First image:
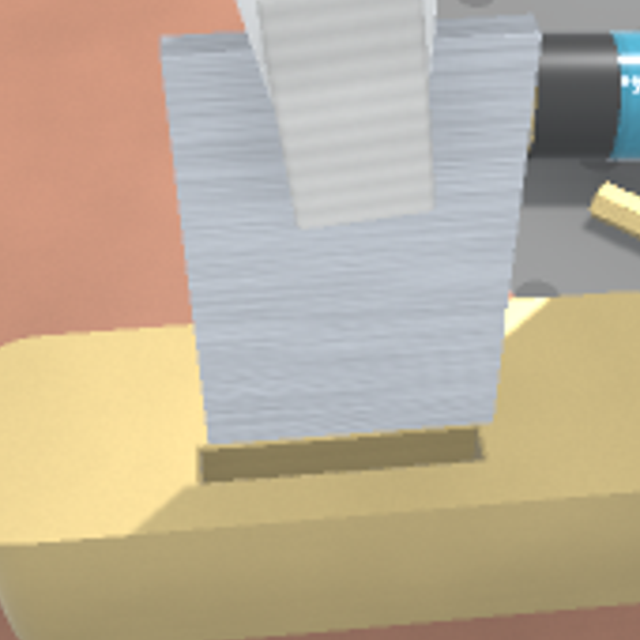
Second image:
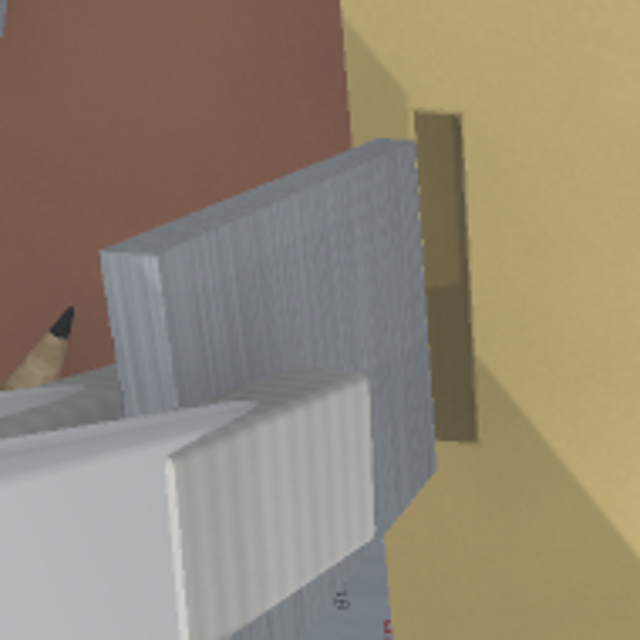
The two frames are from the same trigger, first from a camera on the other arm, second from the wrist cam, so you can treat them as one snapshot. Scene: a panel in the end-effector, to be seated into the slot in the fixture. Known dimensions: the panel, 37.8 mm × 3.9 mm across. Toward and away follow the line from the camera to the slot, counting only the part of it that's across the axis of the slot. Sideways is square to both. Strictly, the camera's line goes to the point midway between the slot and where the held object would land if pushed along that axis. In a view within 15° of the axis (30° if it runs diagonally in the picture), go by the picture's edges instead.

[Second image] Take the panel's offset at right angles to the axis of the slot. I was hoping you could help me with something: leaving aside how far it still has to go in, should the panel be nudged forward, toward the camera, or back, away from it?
forward
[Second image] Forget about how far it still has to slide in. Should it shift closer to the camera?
Yes
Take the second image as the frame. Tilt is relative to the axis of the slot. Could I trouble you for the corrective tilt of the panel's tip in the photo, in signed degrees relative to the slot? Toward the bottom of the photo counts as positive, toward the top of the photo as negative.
+3°
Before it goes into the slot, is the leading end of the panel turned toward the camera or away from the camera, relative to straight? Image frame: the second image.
away
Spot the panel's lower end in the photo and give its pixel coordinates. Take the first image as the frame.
(350, 423)
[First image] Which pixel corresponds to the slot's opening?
(341, 453)
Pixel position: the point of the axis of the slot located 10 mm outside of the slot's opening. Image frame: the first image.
(341, 412)
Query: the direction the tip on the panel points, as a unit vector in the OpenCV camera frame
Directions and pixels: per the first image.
[0.01, 0.73, 0.68]
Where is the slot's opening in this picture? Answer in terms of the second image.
(445, 286)
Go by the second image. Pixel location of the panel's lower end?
(409, 311)
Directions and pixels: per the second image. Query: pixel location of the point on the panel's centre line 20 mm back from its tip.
(351, 359)
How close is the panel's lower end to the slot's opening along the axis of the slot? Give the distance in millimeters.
8.8 mm
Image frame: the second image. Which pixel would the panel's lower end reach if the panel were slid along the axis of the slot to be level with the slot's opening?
(437, 294)
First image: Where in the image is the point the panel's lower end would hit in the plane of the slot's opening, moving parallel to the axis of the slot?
(349, 458)
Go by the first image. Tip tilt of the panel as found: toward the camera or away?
As found, the tip is tilted 5° toward the camera.
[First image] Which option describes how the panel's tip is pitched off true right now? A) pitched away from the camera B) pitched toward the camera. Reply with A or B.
B
